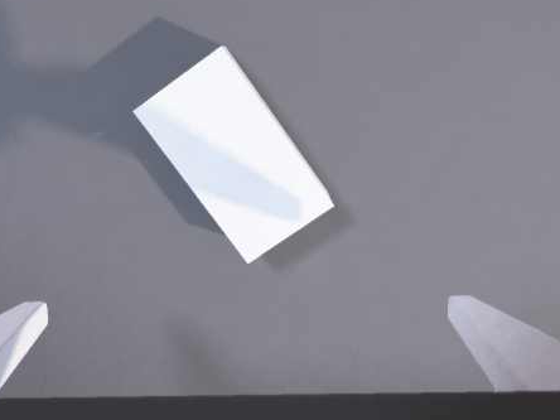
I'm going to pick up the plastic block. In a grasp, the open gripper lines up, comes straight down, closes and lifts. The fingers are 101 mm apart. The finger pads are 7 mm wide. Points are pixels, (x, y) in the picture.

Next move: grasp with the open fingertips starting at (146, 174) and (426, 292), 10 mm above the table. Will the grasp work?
No
